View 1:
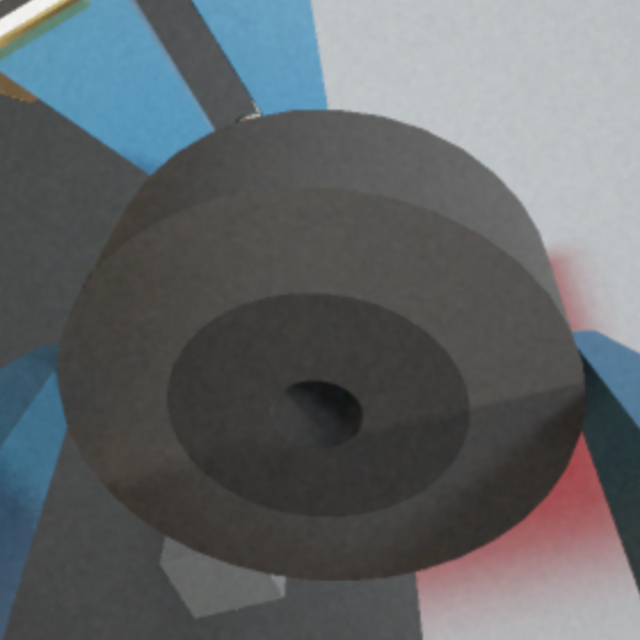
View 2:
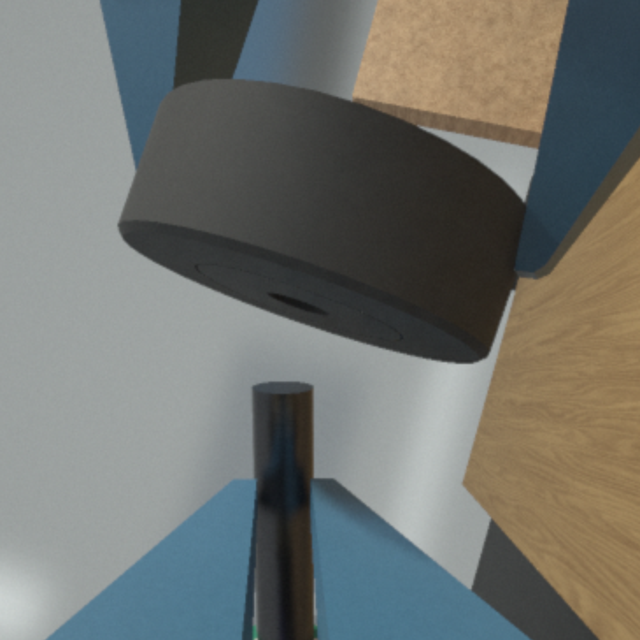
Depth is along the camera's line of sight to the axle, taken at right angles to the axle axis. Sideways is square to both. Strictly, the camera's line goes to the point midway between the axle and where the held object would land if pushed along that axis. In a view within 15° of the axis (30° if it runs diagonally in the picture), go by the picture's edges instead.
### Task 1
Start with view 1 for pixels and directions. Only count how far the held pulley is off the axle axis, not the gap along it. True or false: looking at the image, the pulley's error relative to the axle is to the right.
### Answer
False

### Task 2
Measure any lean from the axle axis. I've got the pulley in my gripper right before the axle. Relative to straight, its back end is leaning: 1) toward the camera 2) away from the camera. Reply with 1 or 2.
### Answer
2

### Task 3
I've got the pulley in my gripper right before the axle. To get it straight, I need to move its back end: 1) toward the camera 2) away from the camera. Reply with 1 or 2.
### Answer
1

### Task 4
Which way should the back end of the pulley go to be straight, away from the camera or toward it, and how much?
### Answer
Toward the camera, 13 degrees.

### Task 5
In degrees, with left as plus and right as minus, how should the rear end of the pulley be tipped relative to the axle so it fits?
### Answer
-19°
